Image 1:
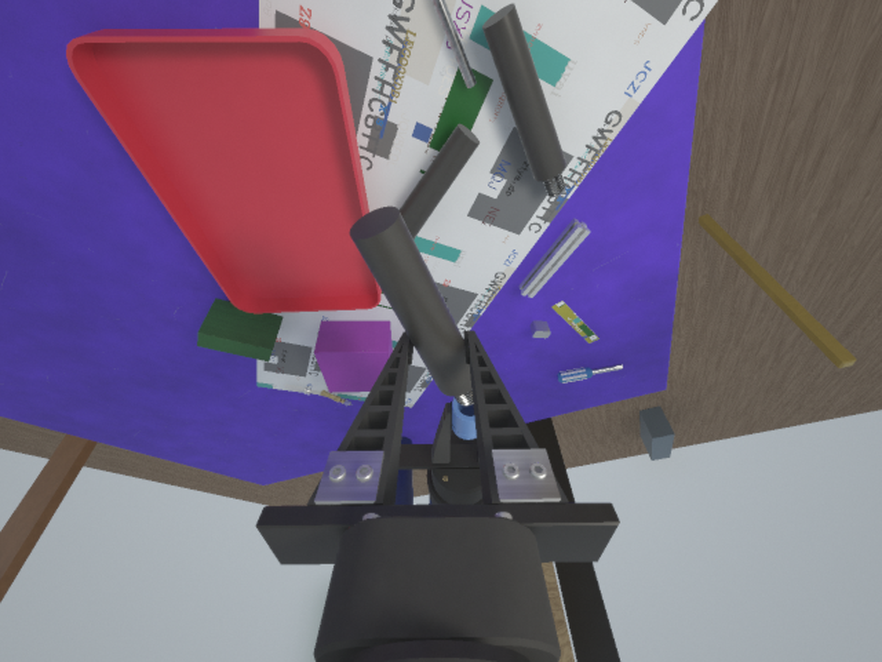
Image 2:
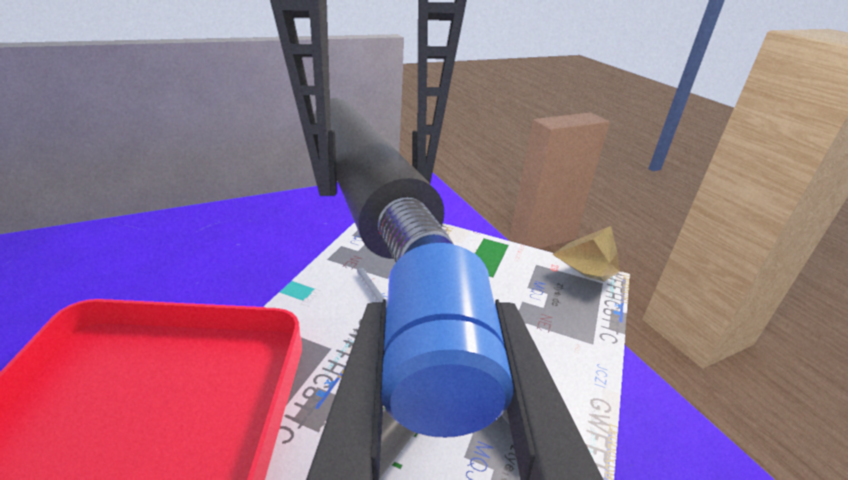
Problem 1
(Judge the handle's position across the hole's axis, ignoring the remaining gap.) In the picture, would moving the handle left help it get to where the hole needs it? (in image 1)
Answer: No

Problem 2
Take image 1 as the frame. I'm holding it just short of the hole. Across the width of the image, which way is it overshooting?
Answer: To the left.

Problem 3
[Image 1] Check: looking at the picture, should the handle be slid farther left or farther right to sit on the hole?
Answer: Farther right

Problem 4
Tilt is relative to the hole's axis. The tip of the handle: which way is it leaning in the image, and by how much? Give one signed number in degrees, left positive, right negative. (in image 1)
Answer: -19°

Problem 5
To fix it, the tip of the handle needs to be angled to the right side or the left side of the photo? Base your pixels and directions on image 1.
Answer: It needs to be angled to the left side.

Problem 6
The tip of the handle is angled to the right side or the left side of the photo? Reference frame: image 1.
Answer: It is angled to the right side.

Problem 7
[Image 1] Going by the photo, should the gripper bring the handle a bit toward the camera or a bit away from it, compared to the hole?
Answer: A bit toward the camera, 1 mm.

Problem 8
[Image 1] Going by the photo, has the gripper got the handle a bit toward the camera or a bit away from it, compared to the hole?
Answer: A bit away from the camera, 1 mm.

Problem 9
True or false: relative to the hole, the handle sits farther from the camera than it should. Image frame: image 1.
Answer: True
